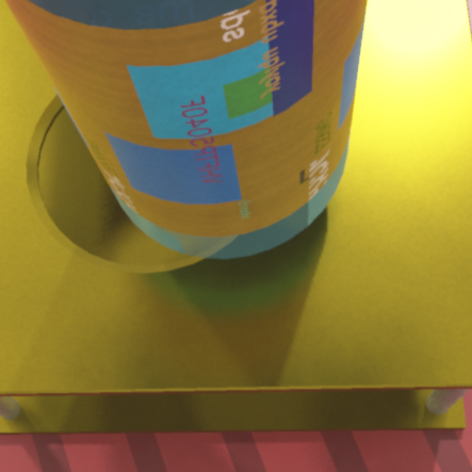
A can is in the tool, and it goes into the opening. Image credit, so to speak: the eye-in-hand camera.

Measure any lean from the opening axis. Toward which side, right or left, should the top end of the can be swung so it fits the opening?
right

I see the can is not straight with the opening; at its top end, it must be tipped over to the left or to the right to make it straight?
It must be tipped to the right.

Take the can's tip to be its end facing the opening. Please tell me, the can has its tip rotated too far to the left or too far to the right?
Too far to the right.

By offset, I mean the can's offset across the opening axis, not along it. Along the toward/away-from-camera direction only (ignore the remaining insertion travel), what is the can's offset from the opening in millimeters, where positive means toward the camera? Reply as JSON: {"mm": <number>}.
{"mm": 5.9}

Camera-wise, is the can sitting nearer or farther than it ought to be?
nearer

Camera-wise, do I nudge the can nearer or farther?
farther

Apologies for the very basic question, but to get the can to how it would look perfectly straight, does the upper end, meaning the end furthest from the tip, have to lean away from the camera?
Yes

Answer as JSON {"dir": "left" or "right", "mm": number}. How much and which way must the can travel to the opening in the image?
{"dir": "left", "mm": 15.2}
